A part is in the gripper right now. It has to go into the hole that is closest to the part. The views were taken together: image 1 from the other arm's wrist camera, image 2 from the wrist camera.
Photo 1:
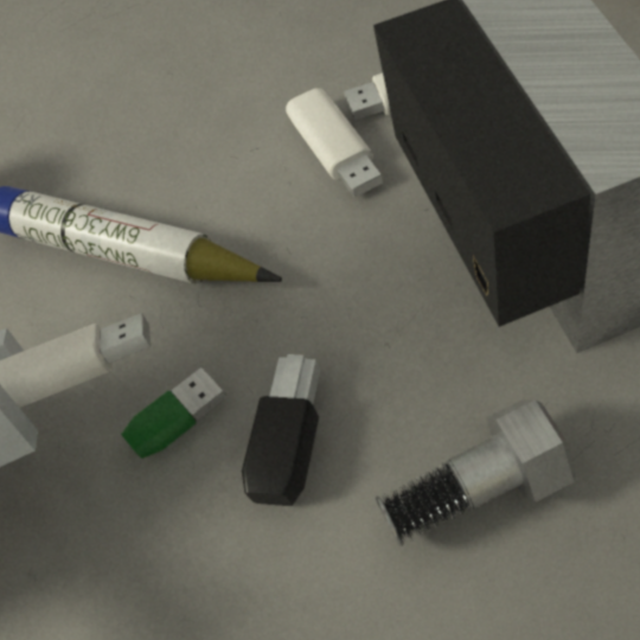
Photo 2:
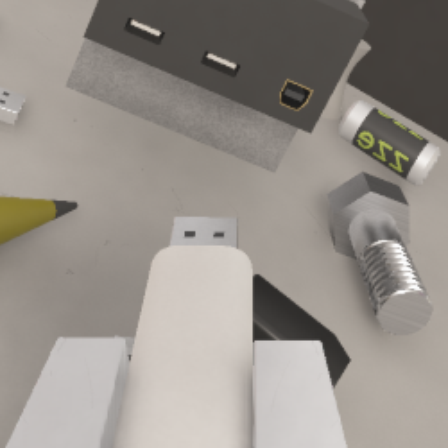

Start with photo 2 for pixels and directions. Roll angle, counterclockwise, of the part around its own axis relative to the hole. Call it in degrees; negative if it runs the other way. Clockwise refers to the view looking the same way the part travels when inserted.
23
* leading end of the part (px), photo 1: (146, 329)
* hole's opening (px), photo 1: (443, 210)
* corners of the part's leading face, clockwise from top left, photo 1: (141, 312), (149, 325), (151, 347), (143, 334)
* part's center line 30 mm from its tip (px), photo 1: (38, 372)
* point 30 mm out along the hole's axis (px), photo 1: (346, 247)
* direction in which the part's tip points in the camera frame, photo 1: [0.91, -0.39, 0.13]
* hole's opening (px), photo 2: (220, 64)
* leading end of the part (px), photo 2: (206, 226)
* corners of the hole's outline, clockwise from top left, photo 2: (205, 50), (240, 65), (234, 78), (199, 63)
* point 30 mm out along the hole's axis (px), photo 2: (215, 101)
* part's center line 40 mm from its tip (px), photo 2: (187, 405)
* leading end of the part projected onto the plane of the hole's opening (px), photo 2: (224, 65)
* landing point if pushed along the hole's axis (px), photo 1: (445, 213)
